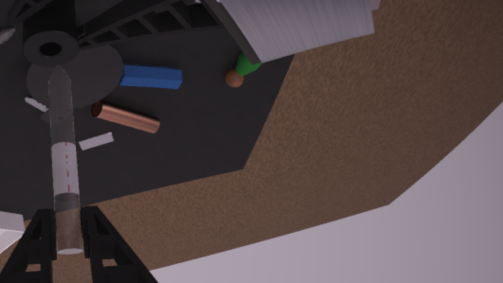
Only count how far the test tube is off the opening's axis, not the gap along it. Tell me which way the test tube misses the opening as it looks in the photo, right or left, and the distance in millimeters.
Right, 2.8 millimeters

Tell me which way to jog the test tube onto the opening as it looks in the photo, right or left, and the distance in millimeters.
Left, 2.8 millimeters

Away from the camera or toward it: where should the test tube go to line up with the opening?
Away from it

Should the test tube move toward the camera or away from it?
away

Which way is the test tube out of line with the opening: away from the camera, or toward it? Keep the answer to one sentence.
It is out of line toward the camera.
